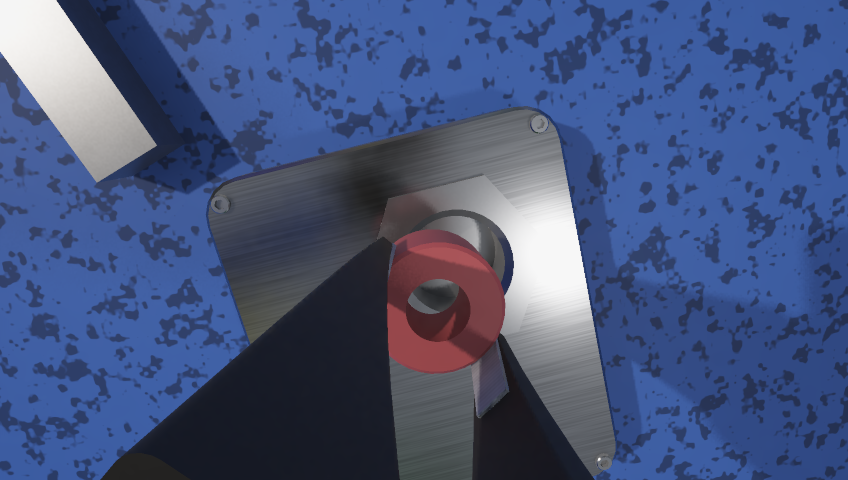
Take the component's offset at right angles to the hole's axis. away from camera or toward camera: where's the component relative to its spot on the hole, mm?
toward camera, 3 mm

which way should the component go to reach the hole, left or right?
right

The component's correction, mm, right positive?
7 mm

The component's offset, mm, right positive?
-7 mm

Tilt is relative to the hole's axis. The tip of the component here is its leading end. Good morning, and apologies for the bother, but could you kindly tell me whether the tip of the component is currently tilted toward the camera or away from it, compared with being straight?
Away

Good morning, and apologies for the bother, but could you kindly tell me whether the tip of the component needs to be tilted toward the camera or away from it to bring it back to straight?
Toward

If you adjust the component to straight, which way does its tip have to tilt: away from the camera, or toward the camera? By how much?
Toward the camera, 2 degrees
